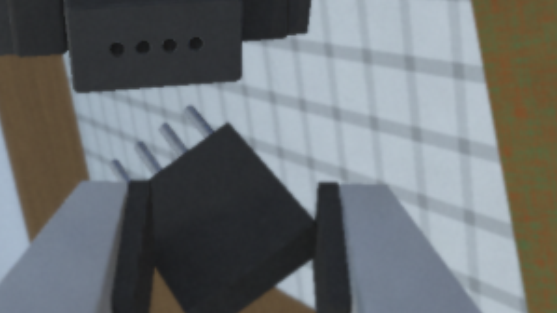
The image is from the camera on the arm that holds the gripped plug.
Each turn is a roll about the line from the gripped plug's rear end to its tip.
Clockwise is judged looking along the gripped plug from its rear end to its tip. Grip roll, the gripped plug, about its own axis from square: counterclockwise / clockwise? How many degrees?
Counterclockwise, 26°
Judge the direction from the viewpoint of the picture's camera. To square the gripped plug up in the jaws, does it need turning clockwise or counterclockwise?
Clockwise
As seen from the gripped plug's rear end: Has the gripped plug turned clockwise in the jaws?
No
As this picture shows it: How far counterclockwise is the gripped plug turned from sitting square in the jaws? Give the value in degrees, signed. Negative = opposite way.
26
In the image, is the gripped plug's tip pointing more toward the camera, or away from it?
Away
